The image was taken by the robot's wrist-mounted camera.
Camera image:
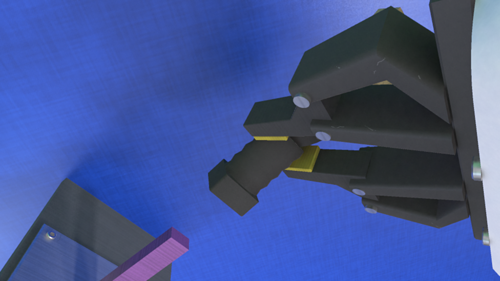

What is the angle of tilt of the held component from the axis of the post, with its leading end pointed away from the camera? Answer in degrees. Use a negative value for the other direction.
-1.2
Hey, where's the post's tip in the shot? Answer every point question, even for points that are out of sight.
x=180, y=238
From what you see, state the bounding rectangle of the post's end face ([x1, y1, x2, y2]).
[171, 226, 189, 249]
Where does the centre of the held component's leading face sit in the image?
x=224, y=194
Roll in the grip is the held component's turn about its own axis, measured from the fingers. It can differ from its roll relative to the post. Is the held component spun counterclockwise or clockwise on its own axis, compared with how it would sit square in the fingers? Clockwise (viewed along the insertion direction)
clockwise
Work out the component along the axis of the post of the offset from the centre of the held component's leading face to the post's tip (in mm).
29
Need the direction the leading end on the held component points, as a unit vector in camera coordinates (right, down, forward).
[-0.73, 0.67, 0.13]
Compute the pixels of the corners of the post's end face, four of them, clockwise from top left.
x=172, y=226, x=189, y=238, x=188, y=249, x=171, y=237
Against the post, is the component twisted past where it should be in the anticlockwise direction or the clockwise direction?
clockwise
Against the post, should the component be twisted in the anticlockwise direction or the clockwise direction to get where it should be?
anticlockwise
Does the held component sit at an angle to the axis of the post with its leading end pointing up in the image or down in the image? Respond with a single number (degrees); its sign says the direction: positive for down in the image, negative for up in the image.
5.0
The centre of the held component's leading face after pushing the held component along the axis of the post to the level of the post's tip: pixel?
x=173, y=232
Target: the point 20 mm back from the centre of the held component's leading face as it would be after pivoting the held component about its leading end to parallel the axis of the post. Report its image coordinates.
x=261, y=166
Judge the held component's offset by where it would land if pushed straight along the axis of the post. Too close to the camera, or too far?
Too close.
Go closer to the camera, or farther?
Farther.
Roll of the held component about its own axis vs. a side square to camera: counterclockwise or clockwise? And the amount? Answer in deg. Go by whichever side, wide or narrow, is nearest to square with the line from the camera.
27.1° counterclockwise
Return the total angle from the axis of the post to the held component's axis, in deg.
5.2
